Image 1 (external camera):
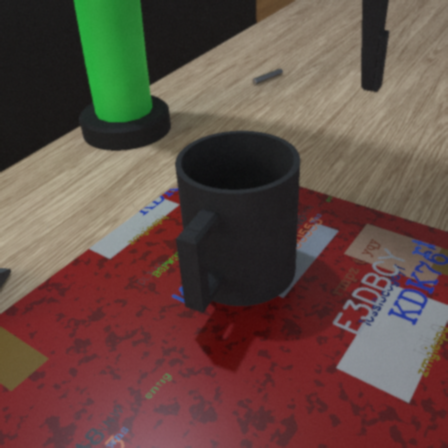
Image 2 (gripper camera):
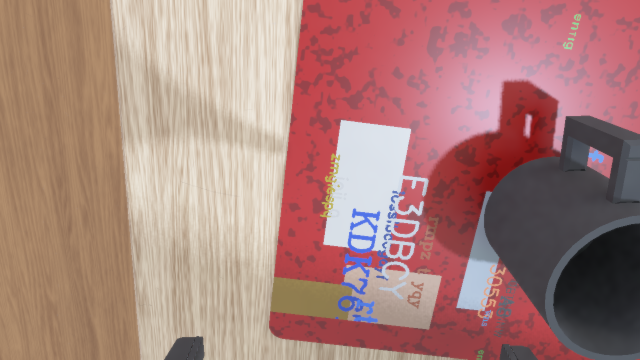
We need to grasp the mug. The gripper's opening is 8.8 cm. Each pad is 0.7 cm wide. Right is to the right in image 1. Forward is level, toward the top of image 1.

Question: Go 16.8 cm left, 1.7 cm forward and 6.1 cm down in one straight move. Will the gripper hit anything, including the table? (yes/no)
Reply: no
